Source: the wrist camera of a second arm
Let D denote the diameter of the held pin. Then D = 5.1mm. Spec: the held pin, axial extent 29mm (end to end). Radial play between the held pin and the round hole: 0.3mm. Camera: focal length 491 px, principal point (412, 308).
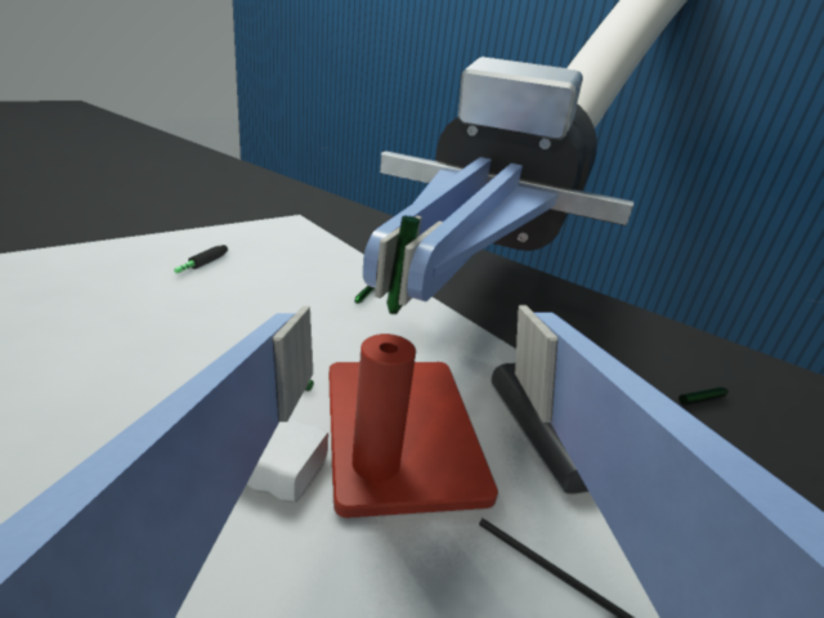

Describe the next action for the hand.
Tilt the held pin's upper end 3.9 degrees left, pivoting on its tip. Shift the held pin 2 mm to the near side. Then push it straight in.
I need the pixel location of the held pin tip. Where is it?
(393, 312)
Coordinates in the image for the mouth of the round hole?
(388, 347)
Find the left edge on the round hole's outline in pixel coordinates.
(379, 346)
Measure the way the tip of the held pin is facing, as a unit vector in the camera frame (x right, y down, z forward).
[-0.18, 0.87, 0.45]
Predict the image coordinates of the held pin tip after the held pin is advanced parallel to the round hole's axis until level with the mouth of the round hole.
(389, 344)
